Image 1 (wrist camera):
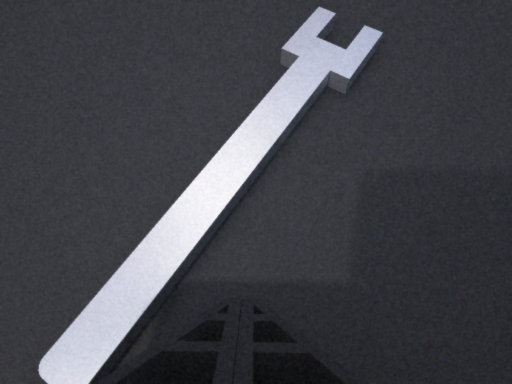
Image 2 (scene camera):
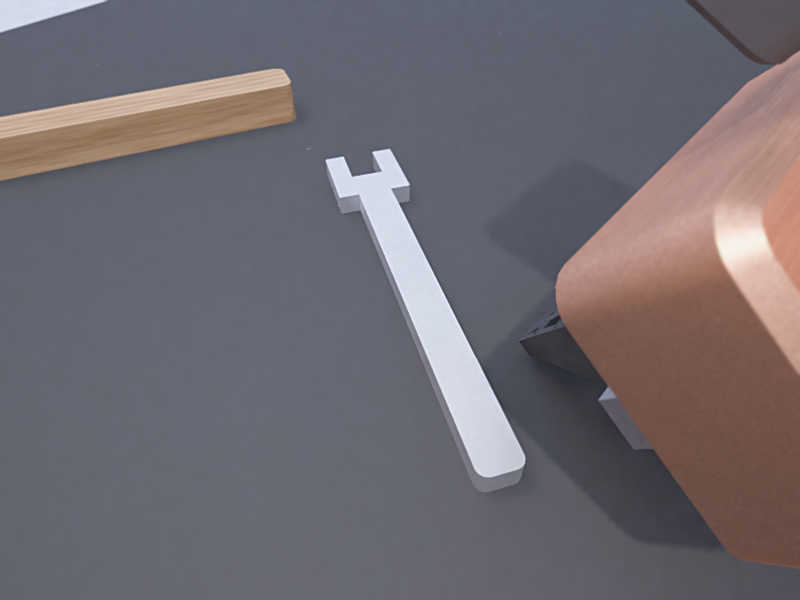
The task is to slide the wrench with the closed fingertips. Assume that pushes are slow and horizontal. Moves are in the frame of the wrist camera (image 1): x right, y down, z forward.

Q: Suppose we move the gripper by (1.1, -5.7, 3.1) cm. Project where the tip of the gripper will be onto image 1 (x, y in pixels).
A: (275, 122)

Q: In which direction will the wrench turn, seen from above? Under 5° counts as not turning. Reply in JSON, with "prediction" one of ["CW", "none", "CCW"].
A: {"prediction": "none"}
